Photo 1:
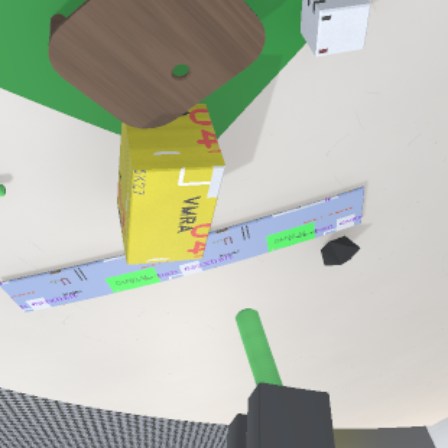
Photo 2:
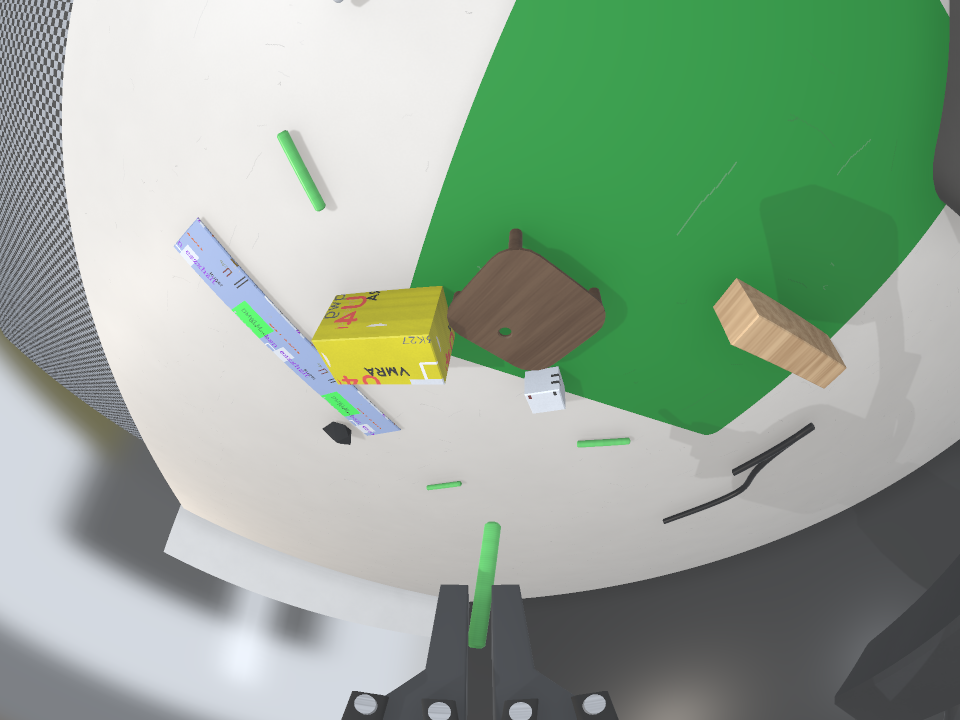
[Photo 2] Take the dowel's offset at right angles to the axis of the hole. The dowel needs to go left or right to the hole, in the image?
Left

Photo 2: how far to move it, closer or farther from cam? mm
farther, 3 mm

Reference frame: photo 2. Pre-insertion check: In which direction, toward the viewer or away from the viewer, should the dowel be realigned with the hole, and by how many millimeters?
Away from the viewer, 3 mm

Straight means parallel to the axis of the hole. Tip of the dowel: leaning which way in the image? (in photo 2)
Right

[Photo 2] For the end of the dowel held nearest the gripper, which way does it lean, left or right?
left

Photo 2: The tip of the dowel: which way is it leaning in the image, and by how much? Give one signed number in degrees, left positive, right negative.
-2.0°
